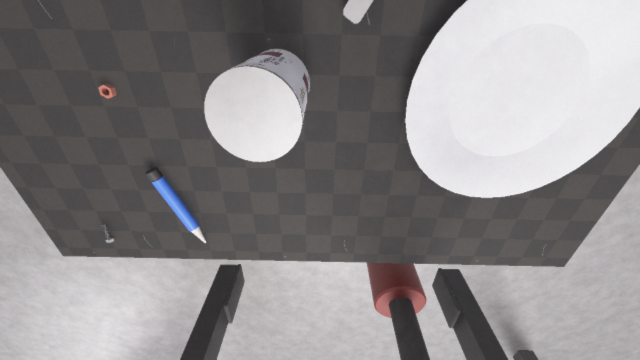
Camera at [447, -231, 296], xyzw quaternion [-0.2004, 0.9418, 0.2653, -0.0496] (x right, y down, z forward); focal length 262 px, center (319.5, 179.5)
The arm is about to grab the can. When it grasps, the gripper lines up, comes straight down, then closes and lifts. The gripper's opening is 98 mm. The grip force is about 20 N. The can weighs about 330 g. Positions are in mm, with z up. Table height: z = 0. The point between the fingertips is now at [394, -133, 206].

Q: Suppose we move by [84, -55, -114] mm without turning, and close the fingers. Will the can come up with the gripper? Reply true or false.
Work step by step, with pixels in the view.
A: Open fingertips: [191, 64] and [327, 66]
Their height above the table: 92 mm
Way in: clear.
The fingers overlap it by 30 mm from their tips.
They meet a corner or a slope.
That's too steep for friction to hold.
Answer: false

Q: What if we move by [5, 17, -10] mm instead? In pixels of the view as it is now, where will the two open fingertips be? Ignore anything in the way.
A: [232, 273] and [403, 277]

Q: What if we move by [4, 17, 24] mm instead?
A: [211, 335] and [423, 339]

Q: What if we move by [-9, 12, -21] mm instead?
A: [261, 259] and [422, 262]

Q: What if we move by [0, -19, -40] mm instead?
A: [268, 199] and [429, 202]
